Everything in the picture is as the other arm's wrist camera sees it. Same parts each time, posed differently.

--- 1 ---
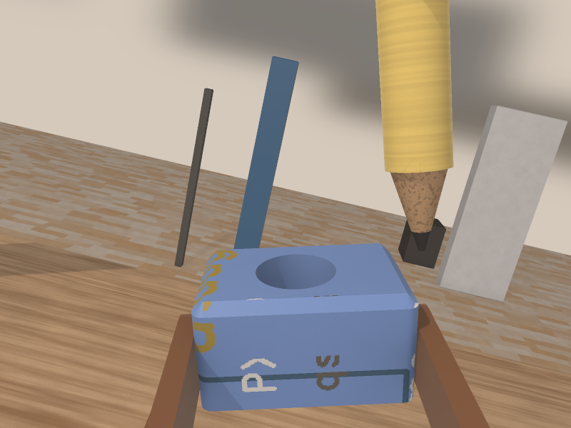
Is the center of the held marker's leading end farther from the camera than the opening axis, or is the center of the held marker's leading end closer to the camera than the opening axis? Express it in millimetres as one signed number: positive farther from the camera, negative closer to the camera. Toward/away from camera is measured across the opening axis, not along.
4.8
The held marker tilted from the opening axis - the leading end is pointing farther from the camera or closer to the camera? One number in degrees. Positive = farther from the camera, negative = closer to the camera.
-7
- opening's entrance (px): (295, 270)
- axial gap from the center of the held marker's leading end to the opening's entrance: 3.6 mm

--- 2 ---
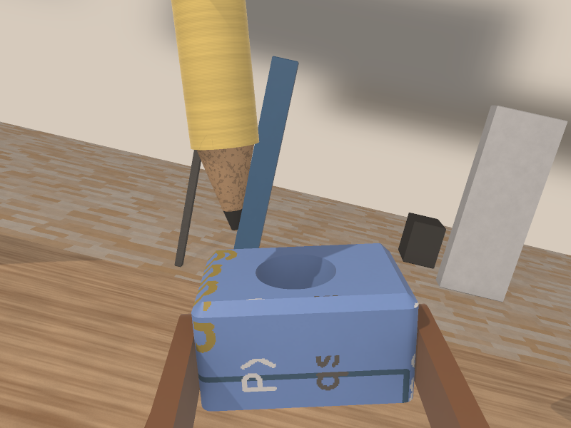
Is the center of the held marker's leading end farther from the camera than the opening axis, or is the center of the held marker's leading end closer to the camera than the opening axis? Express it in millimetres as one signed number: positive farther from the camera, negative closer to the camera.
0.9
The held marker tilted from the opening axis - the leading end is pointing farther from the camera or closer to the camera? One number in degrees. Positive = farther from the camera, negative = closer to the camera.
-4
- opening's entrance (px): (295, 270)
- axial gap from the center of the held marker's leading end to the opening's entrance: 10.3 mm

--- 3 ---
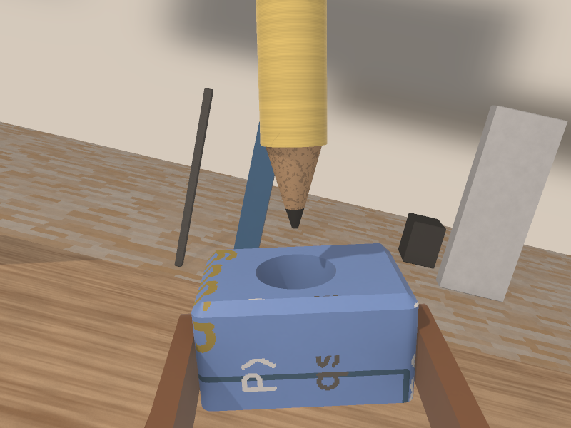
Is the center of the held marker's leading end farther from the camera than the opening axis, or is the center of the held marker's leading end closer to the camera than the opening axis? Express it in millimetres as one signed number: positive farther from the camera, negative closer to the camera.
2.0
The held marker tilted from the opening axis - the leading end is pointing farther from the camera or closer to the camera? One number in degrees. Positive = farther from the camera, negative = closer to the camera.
-6
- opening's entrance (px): (295, 270)
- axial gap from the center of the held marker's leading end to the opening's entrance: 9.5 mm

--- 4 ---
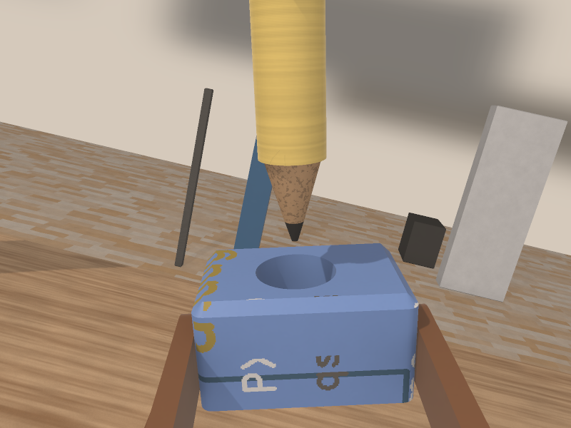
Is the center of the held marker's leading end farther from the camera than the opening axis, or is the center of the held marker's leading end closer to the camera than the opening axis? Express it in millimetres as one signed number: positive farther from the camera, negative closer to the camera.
0.0
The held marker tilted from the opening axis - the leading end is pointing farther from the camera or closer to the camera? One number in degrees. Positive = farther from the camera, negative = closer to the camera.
0
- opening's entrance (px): (295, 270)
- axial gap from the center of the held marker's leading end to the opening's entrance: 7.3 mm

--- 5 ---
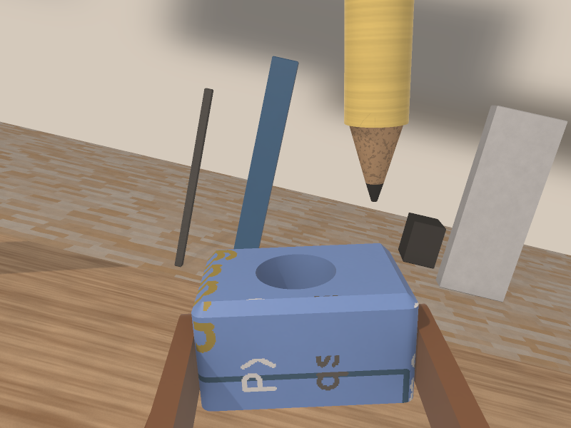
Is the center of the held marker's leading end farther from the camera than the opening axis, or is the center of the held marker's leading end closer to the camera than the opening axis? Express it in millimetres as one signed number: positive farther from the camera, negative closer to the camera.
12.6
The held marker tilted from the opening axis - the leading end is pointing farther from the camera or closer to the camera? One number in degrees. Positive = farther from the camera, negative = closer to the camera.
0
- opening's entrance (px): (295, 270)
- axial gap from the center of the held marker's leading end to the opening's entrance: 12.4 mm
